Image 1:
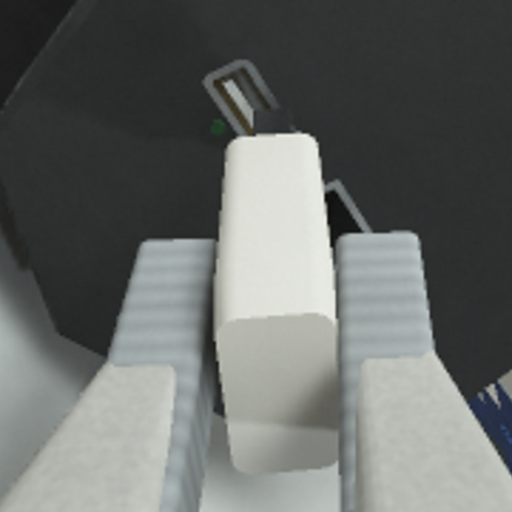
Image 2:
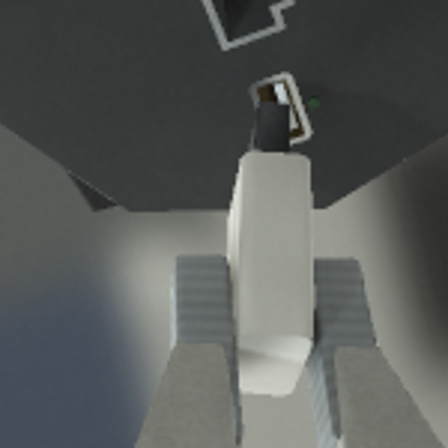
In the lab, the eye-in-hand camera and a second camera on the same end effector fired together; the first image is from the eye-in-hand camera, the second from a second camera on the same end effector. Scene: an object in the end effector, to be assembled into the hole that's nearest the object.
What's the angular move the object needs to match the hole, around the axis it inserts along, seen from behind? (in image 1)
25 degrees counterclockwise
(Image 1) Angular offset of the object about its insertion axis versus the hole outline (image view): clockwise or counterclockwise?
clockwise
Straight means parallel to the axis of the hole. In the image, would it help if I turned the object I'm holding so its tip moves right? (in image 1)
Yes
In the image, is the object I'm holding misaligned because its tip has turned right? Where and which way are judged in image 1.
No
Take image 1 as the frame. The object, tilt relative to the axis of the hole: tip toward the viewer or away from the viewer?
Away
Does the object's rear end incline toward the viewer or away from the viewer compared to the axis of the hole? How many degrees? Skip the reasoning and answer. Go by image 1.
Toward, 7 degrees
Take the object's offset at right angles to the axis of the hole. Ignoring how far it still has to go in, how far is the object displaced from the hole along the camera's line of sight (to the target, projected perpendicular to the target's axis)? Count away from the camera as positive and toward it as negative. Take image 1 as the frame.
+1 mm
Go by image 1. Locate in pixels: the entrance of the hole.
(252, 111)
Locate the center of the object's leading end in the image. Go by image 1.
(275, 152)
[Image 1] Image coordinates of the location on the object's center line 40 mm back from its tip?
(281, 386)
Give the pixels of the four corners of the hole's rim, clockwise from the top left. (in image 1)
(210, 81), (244, 65), (292, 139), (260, 153)
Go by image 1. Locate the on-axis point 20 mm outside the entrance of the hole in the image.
(238, 207)
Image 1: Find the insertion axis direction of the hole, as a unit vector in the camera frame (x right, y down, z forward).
[-0.01, -0.55, 0.84]
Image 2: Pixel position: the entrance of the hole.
(281, 112)
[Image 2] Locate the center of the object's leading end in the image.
(267, 129)
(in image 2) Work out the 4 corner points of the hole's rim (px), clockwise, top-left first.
(255, 88), (285, 78), (305, 134), (277, 143)
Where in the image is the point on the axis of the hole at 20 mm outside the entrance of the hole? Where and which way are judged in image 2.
(294, 201)
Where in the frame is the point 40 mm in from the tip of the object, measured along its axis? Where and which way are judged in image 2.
(267, 357)
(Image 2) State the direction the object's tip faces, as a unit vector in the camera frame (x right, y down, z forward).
[0.09, -0.86, 0.50]
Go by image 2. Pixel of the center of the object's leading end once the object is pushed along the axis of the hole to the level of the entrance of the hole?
(263, 101)
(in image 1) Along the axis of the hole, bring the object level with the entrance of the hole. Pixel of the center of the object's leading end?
(278, 123)
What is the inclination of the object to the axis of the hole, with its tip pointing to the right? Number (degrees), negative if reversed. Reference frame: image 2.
6
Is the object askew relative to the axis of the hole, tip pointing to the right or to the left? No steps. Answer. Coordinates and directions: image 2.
Right
